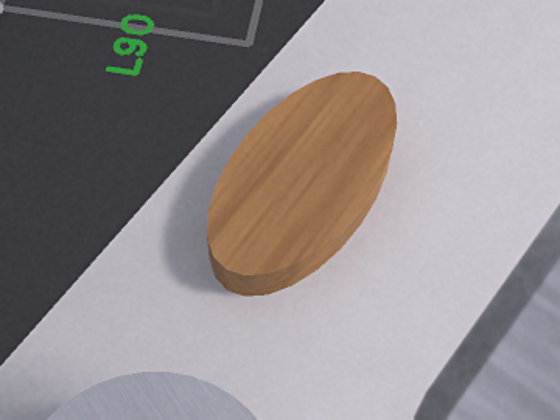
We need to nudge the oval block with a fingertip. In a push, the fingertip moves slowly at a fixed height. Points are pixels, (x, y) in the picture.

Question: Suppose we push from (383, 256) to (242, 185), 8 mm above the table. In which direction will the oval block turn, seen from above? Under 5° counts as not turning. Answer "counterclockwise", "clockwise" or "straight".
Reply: clockwise

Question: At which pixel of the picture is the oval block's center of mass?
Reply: (304, 179)

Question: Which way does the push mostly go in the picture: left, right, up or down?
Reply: left
